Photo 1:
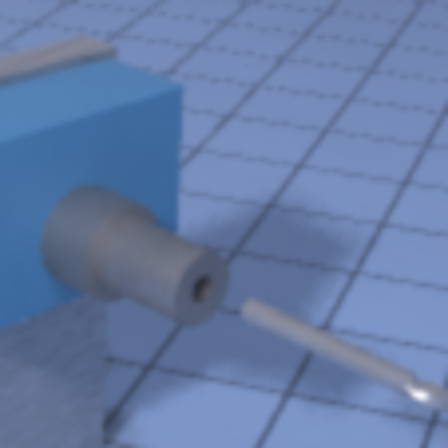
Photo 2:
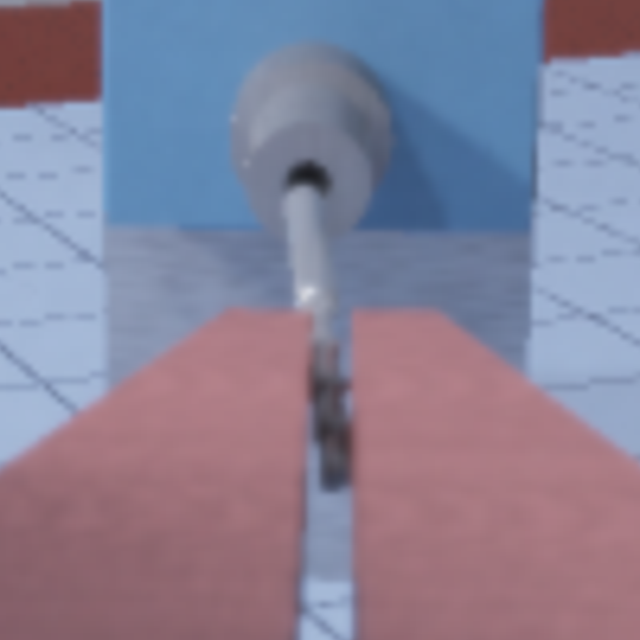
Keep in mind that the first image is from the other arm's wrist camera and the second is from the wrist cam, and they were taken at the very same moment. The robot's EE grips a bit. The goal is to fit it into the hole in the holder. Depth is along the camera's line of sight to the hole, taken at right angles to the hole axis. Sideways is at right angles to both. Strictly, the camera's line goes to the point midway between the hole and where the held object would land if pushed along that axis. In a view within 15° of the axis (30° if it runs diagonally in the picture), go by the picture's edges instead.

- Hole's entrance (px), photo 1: [202, 289]
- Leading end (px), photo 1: [247, 308]
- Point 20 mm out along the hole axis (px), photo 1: [314, 341]
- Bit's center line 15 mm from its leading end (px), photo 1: [338, 351]
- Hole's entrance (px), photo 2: [308, 183]
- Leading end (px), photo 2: [303, 203]
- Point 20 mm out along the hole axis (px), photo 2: [304, 245]
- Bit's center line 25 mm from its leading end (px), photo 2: [318, 301]
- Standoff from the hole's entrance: 8.5 mm
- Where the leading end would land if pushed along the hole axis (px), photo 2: [305, 178]
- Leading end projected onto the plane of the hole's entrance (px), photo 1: [201, 287]
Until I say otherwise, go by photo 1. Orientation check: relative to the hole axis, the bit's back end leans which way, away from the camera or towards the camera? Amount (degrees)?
4.2 deg away
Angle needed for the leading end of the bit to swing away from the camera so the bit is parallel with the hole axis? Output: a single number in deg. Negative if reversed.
+4.2
